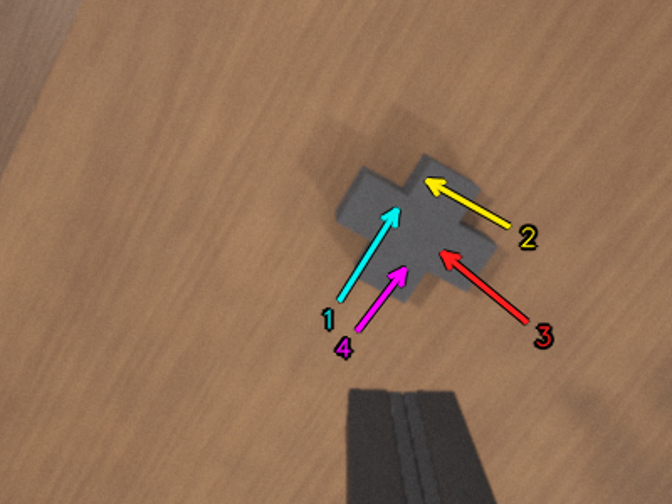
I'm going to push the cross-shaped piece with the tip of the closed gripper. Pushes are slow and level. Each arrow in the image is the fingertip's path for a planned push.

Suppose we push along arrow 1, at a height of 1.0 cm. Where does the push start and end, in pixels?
From [340, 299] to [396, 210]

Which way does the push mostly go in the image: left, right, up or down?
up

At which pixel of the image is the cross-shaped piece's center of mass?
[414, 228]

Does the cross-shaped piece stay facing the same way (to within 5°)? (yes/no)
no
